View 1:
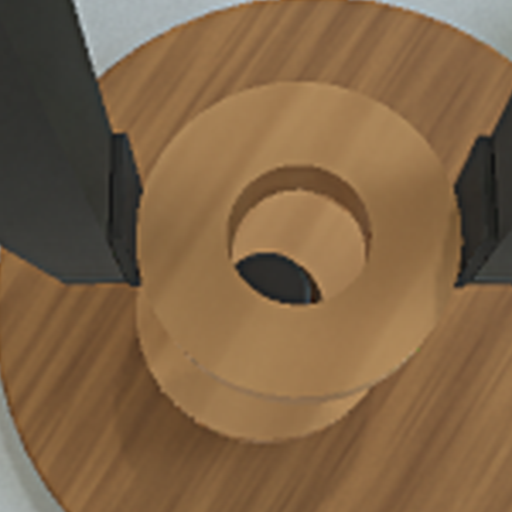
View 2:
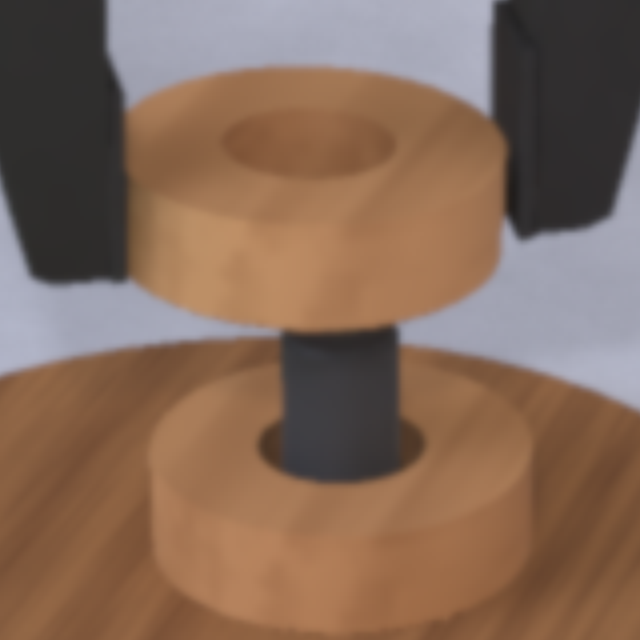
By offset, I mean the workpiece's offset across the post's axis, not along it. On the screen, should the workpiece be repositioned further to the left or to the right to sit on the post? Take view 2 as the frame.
It should be repositioned further to the right.

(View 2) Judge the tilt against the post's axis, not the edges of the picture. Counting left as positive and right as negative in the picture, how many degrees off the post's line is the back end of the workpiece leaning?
-2°

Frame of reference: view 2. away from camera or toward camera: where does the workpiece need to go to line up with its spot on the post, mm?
away from camera, 4 mm
